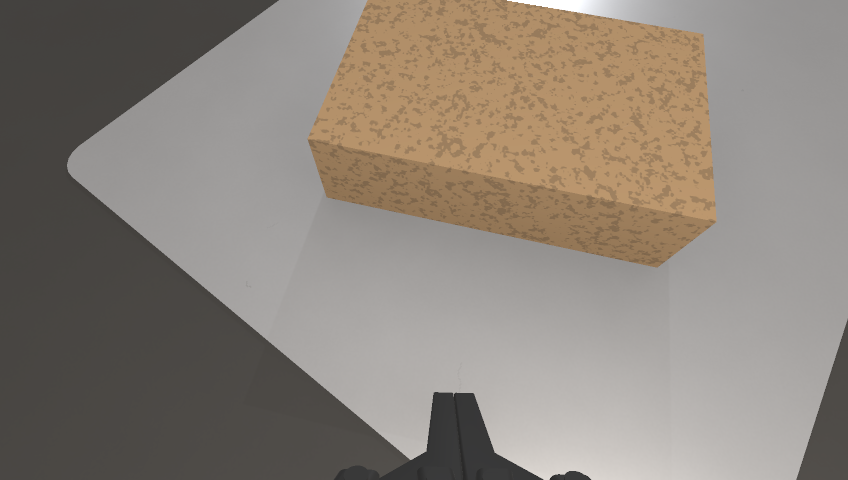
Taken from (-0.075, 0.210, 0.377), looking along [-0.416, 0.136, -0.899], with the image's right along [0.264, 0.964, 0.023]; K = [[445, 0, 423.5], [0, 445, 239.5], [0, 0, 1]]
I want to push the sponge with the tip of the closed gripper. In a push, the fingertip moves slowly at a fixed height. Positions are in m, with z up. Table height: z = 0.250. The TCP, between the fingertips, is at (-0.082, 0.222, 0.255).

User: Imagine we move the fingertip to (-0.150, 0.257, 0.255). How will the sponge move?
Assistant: It slides along with almost no turn.
